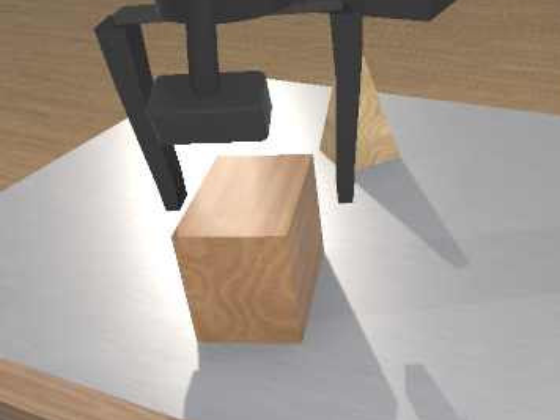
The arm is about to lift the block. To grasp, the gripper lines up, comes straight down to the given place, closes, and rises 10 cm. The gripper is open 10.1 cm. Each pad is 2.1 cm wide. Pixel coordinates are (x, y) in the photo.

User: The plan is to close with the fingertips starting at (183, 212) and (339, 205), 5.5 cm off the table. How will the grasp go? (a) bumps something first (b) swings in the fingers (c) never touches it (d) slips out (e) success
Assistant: e
